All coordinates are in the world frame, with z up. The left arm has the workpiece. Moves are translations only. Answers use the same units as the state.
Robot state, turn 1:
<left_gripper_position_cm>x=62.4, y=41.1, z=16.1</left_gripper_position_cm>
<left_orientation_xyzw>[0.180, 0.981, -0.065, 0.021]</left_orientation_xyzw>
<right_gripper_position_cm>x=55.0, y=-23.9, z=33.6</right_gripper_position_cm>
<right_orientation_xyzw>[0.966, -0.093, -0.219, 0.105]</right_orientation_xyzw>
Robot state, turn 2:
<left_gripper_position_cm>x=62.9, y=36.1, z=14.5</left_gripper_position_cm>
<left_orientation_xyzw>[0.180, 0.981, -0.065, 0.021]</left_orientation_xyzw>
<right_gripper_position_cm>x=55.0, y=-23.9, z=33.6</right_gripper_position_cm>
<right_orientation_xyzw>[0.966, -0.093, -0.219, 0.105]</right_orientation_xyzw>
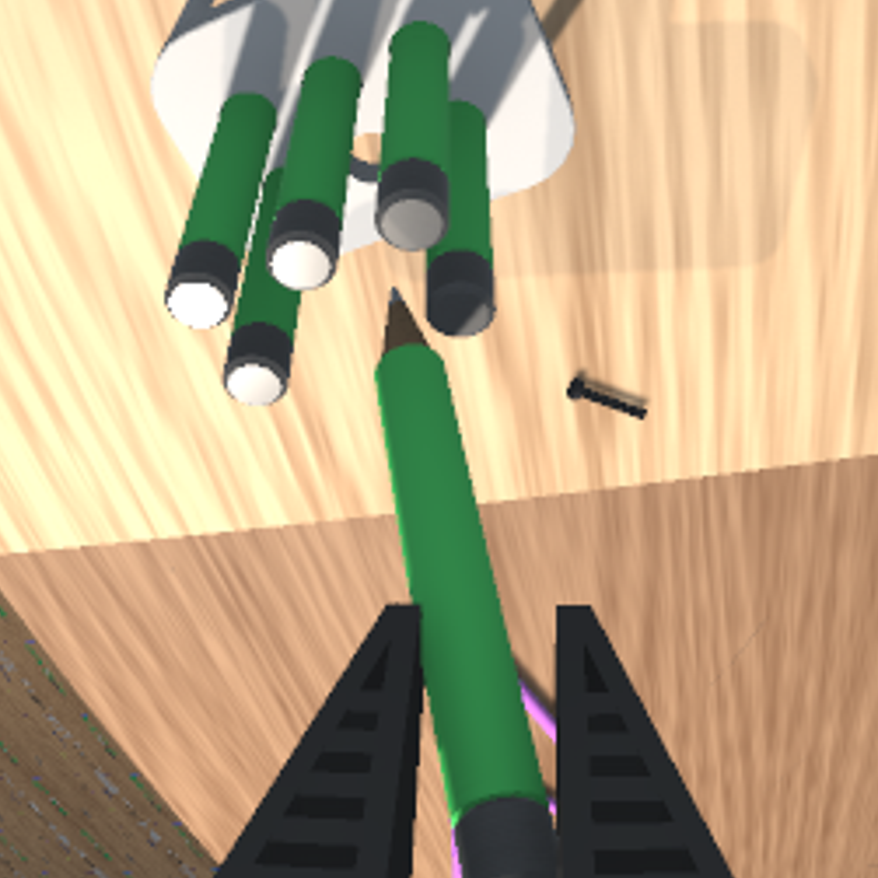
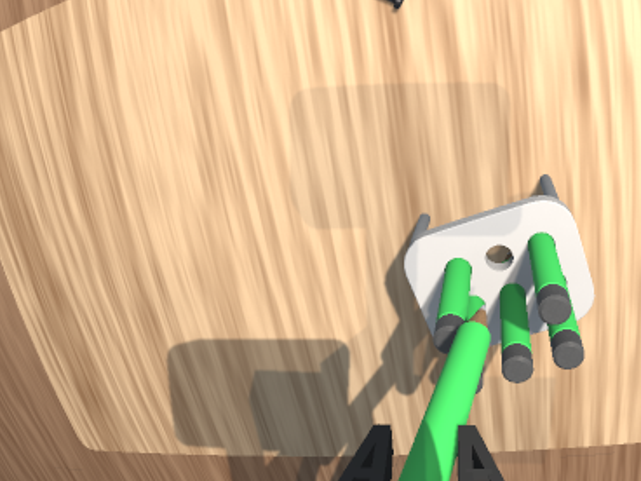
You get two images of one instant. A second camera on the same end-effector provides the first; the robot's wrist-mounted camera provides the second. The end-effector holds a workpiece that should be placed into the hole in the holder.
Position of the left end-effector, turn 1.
x=62.4, y=41.1, z=16.1
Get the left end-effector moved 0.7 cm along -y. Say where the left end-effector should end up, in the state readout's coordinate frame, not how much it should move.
x=62.9, y=35.4, z=14.5
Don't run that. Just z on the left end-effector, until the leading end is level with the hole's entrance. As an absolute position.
x=62.9, y=36.1, z=10.6
